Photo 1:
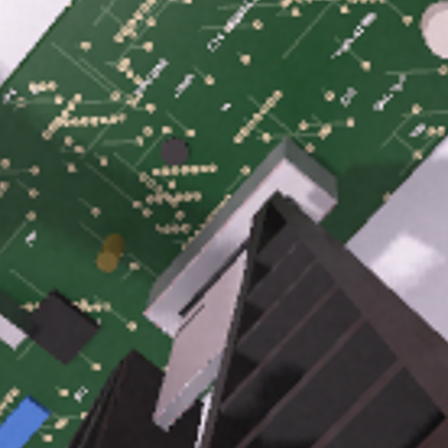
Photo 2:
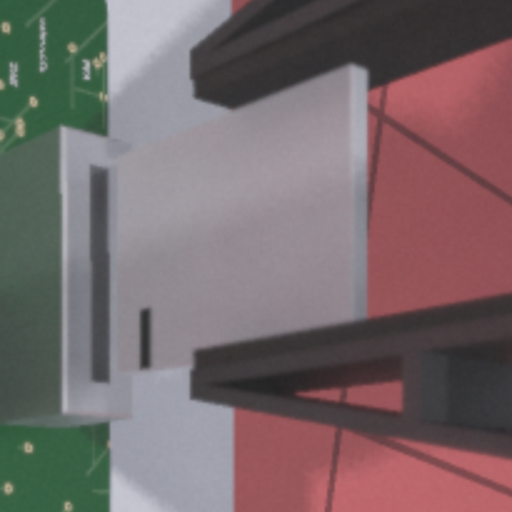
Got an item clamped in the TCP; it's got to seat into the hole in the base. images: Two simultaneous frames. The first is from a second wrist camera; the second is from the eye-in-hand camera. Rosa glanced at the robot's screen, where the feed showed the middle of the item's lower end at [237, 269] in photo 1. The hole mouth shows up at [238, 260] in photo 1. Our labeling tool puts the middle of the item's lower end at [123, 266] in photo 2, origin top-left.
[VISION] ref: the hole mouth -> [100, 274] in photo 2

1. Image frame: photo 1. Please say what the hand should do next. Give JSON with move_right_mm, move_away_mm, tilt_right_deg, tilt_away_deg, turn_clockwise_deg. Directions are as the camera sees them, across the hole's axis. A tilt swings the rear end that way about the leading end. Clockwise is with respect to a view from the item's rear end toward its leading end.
{"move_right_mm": 0.0, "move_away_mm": 0.1, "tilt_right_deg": 0, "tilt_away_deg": 0, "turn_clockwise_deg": 0}
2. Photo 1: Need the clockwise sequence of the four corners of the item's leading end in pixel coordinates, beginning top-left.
[287, 204], [298, 213], [190, 331], [179, 322]
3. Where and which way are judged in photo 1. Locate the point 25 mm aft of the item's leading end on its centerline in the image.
[226, 336]
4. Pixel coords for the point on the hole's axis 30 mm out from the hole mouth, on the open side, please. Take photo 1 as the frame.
[226, 338]
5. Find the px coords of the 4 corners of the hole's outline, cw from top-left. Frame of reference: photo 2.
[90, 164], [108, 168], [109, 383], [91, 381]
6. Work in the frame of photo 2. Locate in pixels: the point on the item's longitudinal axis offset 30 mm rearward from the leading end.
[342, 205]
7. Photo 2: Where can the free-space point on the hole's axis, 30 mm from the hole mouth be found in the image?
[307, 214]
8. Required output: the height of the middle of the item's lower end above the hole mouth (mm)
4 mm
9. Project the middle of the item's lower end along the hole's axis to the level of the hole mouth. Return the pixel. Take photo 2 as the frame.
[99, 273]
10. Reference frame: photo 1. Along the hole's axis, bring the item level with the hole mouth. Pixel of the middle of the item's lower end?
[239, 259]
